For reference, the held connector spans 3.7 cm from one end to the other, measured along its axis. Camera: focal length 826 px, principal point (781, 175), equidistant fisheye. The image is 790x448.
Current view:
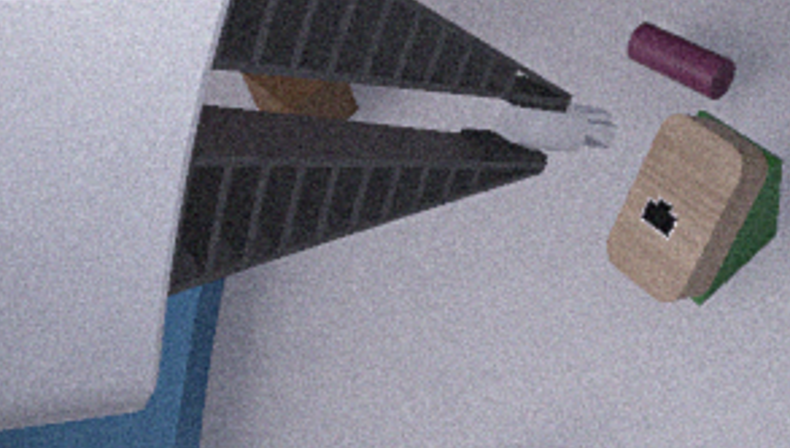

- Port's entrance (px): (659, 218)
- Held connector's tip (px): (600, 128)
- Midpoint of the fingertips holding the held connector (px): (539, 122)
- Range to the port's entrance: 26.4 cm
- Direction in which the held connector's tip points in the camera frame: [0.44, 0.02, 0.90]
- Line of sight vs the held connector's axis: 39°
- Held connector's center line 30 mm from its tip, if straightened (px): (527, 120)
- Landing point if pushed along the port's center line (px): (668, 136)
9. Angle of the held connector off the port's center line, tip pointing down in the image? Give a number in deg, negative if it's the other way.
0
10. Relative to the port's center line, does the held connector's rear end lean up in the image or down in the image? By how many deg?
0°
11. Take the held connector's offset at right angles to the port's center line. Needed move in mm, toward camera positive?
-2.5 mm
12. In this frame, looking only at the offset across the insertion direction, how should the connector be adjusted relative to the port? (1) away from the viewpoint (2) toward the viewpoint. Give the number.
1
